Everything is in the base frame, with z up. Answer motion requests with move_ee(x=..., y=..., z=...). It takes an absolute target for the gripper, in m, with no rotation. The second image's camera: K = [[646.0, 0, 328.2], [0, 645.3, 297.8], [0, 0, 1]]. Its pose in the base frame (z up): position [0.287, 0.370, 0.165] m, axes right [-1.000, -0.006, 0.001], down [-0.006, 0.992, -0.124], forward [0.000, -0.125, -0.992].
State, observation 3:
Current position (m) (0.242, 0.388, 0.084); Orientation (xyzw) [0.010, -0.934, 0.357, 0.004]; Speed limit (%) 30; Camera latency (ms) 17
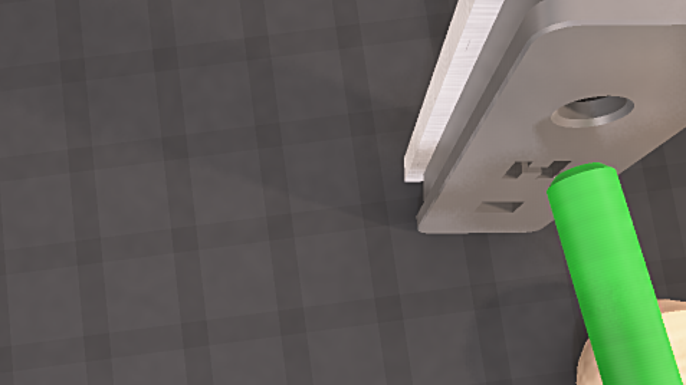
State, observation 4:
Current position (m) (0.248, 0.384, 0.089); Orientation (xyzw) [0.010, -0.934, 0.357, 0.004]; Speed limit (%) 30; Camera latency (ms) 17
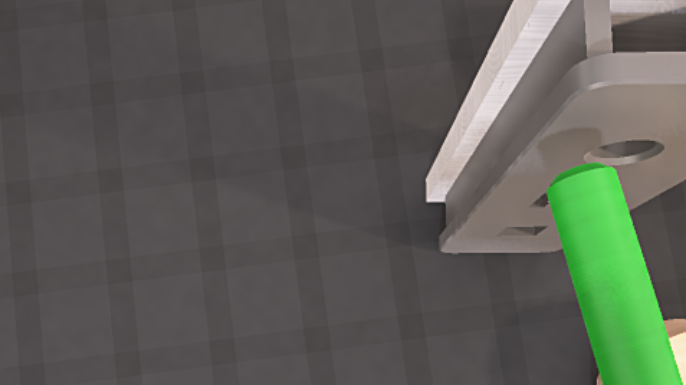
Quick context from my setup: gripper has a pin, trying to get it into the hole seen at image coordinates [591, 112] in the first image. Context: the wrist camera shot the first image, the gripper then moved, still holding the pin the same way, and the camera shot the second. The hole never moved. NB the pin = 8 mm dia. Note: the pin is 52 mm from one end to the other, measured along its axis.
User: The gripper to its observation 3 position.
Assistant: move_ee(x=0.242, y=0.388, z=0.084)
